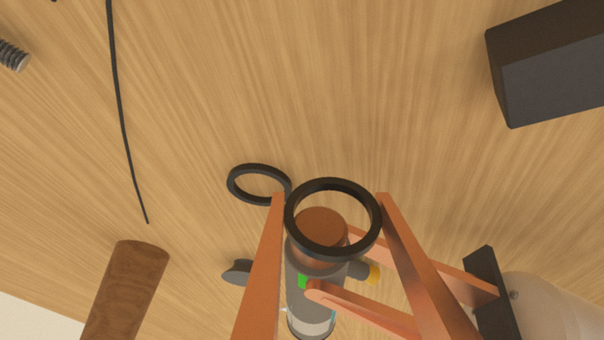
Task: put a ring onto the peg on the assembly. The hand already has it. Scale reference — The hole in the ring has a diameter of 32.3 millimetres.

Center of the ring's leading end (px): [331, 219]
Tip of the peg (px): [319, 226]
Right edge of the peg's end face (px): [344, 229]
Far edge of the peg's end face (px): [322, 207]
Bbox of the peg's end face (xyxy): [295, 207, 344, 247]
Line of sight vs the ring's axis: 36°
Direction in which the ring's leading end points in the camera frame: [-0.02, 0.70, 0.72]
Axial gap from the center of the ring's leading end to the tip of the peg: 0.4 mm
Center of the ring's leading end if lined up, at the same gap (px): [319, 225]

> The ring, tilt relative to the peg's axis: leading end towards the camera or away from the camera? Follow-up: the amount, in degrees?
0°

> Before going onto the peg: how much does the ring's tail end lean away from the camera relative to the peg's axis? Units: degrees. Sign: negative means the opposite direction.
0

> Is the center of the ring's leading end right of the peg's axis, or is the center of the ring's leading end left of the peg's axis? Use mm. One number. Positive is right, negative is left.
4.7

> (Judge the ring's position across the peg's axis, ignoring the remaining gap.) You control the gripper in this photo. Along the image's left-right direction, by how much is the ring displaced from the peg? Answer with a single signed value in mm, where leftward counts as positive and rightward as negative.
-4.7 mm

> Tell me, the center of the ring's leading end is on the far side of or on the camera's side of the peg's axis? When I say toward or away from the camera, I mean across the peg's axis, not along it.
Far side

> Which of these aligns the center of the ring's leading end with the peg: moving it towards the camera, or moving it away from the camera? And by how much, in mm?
3.9 mm towards
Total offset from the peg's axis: 6.1 mm
